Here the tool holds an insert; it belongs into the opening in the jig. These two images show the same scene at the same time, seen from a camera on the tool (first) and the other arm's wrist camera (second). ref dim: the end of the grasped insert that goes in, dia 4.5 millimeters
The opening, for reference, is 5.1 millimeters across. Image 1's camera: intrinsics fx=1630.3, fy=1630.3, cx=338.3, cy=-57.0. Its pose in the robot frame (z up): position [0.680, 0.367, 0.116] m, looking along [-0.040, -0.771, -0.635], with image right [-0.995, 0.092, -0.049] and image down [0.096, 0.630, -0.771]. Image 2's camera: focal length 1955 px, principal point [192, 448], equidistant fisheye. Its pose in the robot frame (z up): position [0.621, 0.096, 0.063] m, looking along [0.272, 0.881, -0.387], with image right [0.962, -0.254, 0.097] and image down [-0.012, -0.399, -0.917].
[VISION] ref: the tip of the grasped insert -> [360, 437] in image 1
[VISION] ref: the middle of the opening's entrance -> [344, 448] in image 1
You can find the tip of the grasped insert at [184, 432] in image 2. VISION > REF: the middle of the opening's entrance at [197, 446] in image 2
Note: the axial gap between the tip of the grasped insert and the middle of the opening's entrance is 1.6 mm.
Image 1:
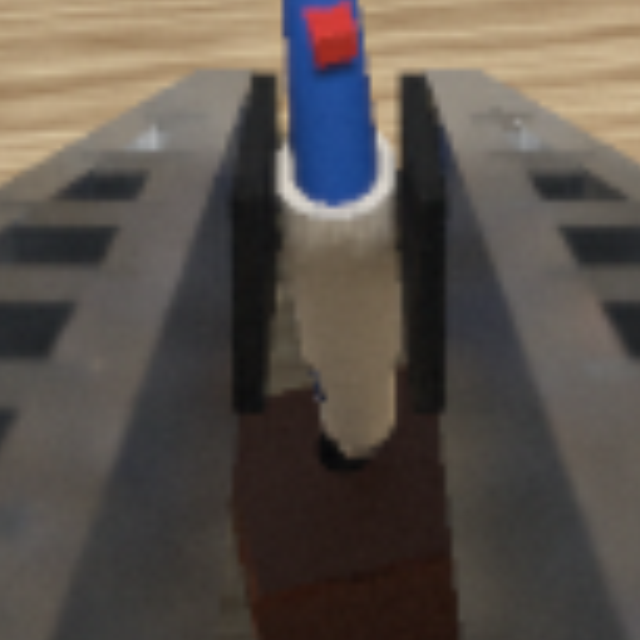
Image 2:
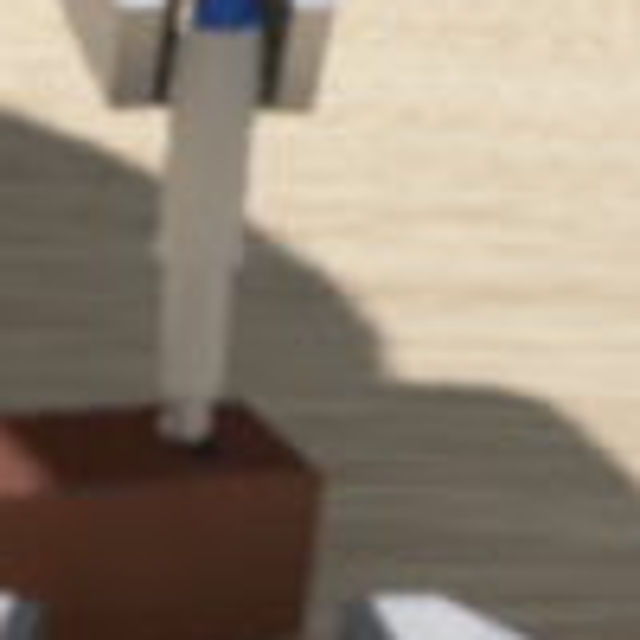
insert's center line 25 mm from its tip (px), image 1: [347, 294]
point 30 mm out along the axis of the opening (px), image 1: [327, 238]
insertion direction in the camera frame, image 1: [0.05, 0.77, 0.64]
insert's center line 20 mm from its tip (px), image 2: [200, 246]
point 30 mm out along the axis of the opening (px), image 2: [227, 174]
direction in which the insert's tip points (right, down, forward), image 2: [-0.08, 0.96, 0.28]
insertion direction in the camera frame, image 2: [-0.10, 0.92, 0.39]
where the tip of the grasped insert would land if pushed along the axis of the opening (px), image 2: [183, 446]
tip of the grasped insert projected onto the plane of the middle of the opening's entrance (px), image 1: [361, 447]

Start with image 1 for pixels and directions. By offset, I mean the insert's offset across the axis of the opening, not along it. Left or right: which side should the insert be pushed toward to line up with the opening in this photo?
left

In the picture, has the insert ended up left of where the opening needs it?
No

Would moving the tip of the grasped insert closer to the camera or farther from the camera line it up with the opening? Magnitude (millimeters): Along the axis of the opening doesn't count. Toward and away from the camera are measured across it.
0 mm

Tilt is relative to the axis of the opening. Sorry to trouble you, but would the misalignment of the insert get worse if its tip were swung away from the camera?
Yes

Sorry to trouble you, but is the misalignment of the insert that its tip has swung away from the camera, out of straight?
Yes

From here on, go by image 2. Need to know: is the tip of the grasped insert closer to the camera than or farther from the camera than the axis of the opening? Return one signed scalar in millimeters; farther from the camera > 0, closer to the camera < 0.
0

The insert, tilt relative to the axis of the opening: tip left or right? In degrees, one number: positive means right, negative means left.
1
